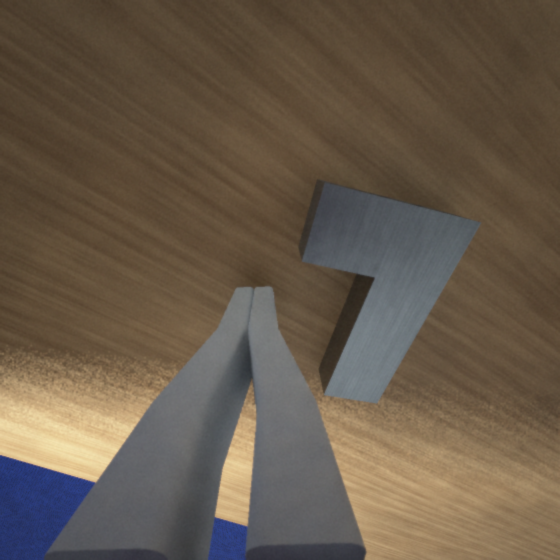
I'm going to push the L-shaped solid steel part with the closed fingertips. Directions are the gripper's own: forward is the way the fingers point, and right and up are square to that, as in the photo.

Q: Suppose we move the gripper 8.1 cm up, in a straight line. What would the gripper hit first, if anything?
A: Nothing

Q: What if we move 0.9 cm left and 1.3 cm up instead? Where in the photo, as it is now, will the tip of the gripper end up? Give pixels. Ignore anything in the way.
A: (231, 284)
